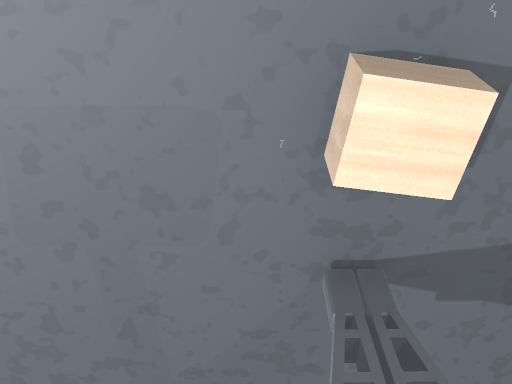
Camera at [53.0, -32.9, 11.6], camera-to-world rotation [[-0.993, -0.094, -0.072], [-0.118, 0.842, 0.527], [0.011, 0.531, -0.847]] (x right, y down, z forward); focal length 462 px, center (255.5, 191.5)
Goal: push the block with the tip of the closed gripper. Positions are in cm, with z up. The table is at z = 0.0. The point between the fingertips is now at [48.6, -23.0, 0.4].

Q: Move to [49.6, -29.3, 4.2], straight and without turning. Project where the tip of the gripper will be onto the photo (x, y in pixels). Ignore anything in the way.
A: [416, 160]

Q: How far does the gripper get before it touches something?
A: All the way
